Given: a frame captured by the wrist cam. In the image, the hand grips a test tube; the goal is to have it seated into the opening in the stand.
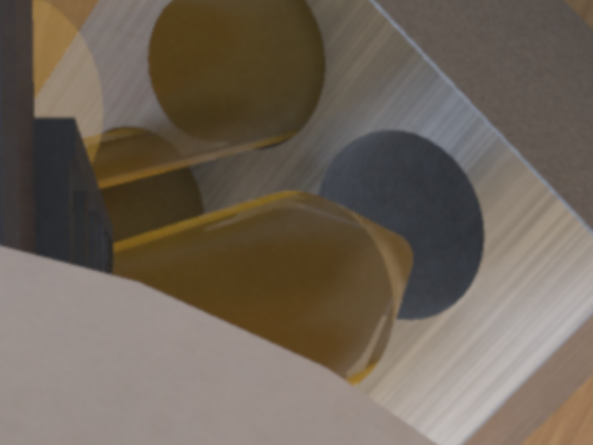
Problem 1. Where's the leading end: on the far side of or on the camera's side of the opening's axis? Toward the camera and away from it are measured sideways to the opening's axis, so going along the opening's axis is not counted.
camera's side

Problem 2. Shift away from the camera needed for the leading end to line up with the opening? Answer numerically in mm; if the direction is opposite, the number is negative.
2.2

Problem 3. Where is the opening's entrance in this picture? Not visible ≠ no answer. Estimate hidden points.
(397, 225)

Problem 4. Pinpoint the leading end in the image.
(391, 256)

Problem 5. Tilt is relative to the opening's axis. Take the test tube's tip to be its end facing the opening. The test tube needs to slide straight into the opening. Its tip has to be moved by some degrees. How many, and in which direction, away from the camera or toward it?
2.2 degrees, toward the camera.

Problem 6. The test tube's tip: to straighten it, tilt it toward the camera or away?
Toward, by 2.2°.

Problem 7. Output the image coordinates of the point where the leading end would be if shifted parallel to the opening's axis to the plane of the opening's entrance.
(419, 245)

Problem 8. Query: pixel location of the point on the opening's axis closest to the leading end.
(369, 235)

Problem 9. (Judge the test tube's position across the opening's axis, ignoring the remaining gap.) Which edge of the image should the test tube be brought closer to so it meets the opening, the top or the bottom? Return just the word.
top

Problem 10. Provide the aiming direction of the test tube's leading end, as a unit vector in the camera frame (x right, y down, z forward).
[0.56, -0.16, 0.81]
